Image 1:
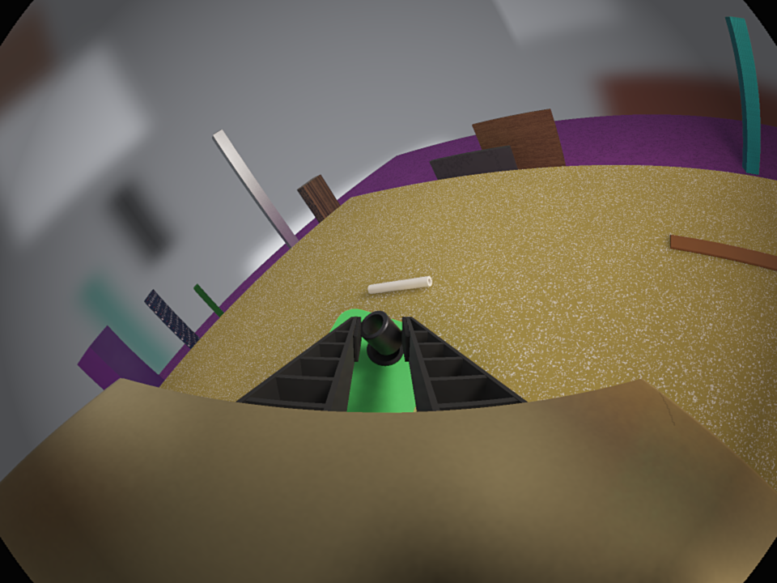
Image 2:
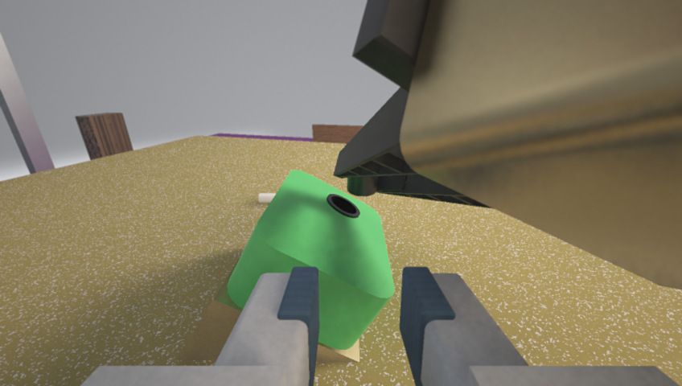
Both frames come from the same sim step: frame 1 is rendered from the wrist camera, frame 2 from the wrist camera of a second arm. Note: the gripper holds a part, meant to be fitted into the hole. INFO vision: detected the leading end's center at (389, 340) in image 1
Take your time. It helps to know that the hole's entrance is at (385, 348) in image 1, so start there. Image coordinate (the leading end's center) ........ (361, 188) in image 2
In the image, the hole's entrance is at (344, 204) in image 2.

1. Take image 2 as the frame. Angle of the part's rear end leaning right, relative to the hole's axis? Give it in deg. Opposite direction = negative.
-26
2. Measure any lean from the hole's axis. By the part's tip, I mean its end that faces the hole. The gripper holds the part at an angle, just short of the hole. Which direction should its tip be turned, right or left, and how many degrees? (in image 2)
Left, 26 degrees
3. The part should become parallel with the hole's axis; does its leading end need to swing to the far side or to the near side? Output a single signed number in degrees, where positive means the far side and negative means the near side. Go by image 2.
-16
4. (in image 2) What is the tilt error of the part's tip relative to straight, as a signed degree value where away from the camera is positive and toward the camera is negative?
+16°
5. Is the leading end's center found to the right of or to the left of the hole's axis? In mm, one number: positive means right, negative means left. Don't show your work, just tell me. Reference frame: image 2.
3
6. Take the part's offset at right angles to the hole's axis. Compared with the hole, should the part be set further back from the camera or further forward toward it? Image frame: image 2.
Further back
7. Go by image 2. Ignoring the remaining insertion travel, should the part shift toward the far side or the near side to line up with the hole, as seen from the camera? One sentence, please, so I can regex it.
It should shift toward the far side.
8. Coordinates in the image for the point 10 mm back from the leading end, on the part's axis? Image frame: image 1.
(378, 329)
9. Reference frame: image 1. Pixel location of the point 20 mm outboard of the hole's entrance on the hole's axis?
(385, 325)
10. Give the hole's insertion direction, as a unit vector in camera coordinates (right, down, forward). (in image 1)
[-0.02, 0.67, 0.74]
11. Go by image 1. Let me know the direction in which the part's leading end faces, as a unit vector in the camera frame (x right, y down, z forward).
[0.48, 0.60, 0.64]
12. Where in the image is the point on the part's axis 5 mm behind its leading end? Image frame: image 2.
(362, 179)
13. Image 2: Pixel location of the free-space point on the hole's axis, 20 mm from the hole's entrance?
(364, 170)
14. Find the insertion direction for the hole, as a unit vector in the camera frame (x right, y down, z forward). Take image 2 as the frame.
[-0.48, 0.81, 0.34]
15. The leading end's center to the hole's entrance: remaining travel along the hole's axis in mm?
12 mm
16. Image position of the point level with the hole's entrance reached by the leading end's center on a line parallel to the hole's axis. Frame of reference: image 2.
(349, 209)
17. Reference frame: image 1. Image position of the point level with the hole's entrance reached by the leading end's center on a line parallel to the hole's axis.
(389, 354)
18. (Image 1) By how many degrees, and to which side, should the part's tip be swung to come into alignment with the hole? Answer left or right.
30 degrees, left
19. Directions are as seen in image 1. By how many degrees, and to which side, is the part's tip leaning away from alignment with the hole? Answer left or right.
30 degrees, right
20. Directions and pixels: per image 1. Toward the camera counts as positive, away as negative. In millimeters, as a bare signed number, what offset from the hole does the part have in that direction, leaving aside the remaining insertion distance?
3
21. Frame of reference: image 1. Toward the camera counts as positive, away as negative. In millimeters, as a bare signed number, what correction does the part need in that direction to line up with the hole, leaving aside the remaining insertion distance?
-3
